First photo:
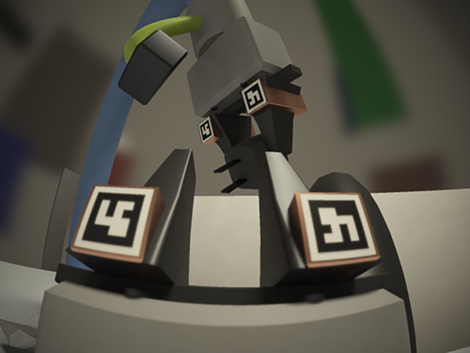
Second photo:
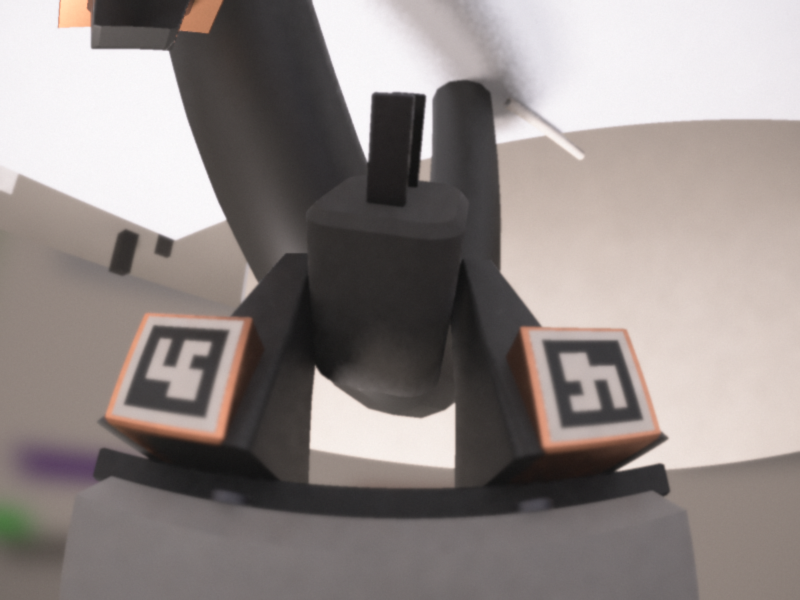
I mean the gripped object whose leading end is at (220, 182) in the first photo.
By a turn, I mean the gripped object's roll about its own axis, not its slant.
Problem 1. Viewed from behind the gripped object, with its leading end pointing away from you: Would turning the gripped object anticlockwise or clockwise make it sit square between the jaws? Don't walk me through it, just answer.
clockwise
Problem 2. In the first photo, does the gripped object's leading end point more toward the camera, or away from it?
toward
